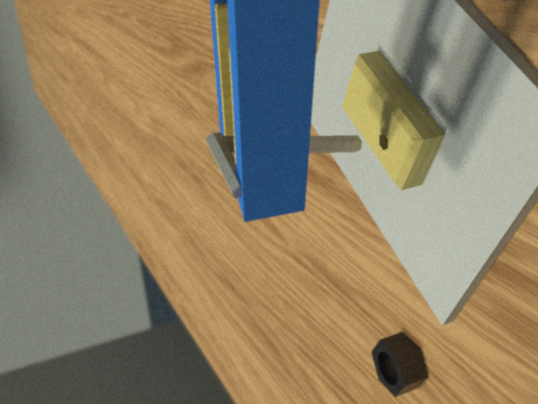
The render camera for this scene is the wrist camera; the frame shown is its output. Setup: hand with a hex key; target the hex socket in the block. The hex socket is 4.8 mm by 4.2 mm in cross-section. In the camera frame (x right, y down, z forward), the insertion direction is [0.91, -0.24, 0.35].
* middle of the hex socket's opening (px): (383, 141)
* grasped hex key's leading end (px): (357, 143)
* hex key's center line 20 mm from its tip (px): (292, 144)
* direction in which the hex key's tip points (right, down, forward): [0.84, -0.07, 0.53]
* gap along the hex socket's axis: 7.7 mm
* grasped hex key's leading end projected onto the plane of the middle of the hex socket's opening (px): (383, 138)

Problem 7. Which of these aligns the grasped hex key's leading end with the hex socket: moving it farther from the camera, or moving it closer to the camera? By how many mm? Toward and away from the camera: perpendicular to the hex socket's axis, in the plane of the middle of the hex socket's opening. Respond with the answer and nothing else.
0.1 mm farther

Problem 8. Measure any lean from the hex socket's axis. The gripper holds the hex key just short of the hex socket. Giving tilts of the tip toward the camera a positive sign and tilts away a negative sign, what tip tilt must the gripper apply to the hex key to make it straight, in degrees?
+11°

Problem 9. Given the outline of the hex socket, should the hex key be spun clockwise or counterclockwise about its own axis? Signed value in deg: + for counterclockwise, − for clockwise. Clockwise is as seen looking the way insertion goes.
0

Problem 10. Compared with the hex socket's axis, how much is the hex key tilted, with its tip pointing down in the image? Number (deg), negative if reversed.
9

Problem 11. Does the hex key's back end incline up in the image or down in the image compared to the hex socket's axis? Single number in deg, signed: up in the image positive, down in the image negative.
9
